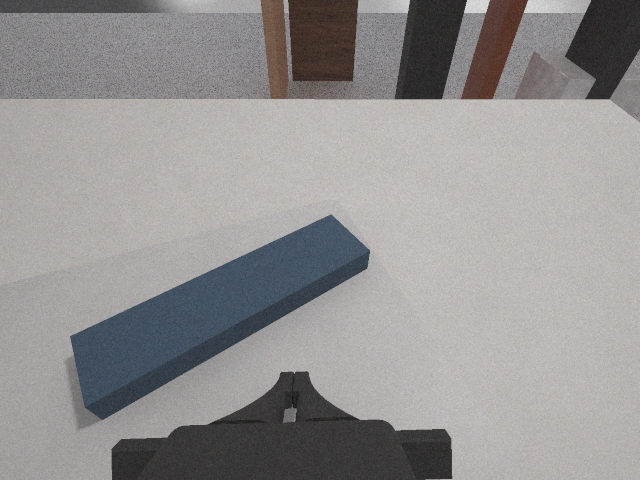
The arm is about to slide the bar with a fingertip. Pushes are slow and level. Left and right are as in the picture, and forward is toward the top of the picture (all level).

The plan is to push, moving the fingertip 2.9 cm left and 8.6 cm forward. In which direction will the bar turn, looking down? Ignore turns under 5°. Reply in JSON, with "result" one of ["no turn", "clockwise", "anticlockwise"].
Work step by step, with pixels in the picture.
The push goes from (294, 379) to (256, 243).
In the picture, it goes mostly up.
The center of mass is at (238, 297). Projected to the push's height, it's at (236, 293).
The push's line passes right of the center of mass.
Pushing up, right of the center of mass, turns it counterclockwise.
Answer: {"result": "anticlockwise"}

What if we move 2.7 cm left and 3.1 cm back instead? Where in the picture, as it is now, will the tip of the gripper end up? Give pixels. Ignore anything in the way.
(222, 456)

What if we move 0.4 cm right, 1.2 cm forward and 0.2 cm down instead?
(304, 356)

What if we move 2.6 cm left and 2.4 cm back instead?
(228, 437)

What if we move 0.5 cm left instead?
(284, 379)

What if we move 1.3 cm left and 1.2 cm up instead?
(262, 367)
